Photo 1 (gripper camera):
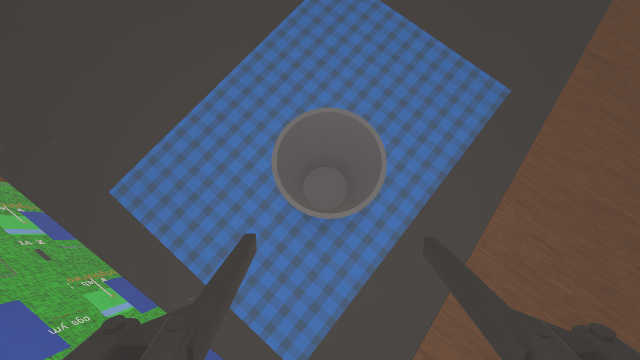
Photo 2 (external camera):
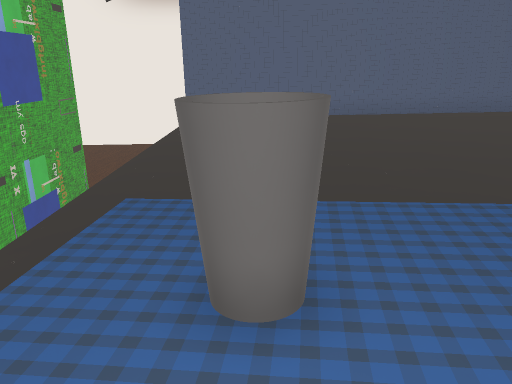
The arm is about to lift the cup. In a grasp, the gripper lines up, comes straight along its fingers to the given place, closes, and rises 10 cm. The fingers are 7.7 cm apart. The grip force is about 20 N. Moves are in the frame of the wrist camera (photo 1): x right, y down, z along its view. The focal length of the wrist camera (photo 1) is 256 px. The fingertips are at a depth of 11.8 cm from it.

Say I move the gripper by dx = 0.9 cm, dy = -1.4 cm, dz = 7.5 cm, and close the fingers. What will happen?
A finger hits the cup on the way in.
